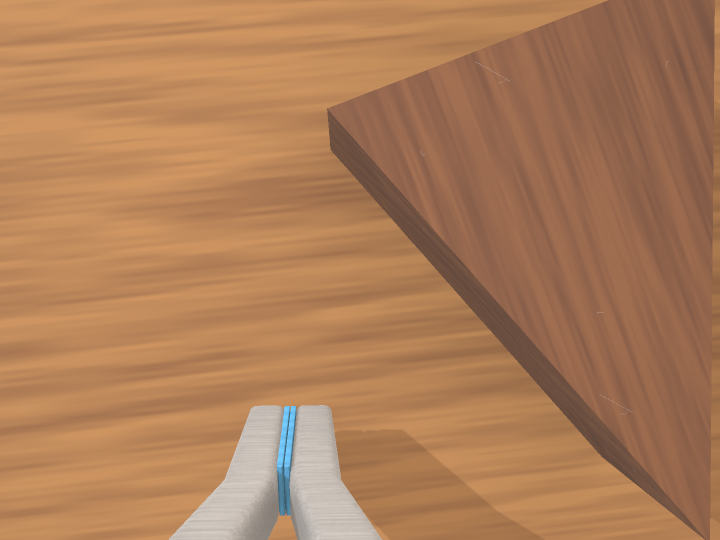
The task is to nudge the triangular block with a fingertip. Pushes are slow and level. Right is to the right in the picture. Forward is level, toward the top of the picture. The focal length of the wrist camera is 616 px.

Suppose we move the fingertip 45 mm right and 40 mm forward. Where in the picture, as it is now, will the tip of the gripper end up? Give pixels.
(509, 234)

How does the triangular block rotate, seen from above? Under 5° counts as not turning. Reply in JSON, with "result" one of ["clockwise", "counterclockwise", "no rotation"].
{"result": "no rotation"}

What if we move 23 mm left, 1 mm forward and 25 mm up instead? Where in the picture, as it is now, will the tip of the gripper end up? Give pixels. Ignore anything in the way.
(142, 468)

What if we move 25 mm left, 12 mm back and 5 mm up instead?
(163, 498)
